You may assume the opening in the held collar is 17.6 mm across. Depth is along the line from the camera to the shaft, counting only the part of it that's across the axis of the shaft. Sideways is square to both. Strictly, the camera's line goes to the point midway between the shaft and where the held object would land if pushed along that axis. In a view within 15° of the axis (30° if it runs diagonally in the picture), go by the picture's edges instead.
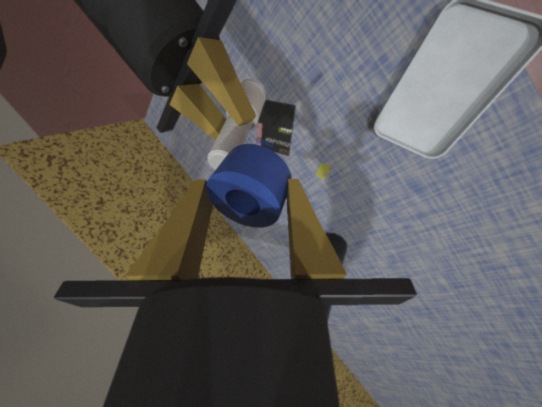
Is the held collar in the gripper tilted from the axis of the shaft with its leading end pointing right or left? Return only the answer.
Right
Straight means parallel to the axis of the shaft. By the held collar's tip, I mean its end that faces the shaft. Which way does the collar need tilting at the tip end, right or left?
Left
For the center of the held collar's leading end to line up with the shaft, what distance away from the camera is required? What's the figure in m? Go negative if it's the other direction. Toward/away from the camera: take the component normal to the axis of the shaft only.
0.0084
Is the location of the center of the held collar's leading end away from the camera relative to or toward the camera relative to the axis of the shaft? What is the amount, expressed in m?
0.0084 m toward
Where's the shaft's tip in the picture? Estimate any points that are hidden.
[220, 164]
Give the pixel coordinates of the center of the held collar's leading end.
[258, 174]
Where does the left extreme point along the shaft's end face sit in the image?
[209, 160]
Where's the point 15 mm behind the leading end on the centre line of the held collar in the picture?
[247, 193]
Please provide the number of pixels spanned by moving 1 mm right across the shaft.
1.8
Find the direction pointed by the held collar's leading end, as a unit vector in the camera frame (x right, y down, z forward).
[0.29, -0.72, 0.63]
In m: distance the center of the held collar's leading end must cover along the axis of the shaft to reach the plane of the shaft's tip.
0.0059 m
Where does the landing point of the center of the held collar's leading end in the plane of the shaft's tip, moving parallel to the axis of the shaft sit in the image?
[259, 167]
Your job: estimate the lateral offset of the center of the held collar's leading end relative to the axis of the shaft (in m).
0.0225
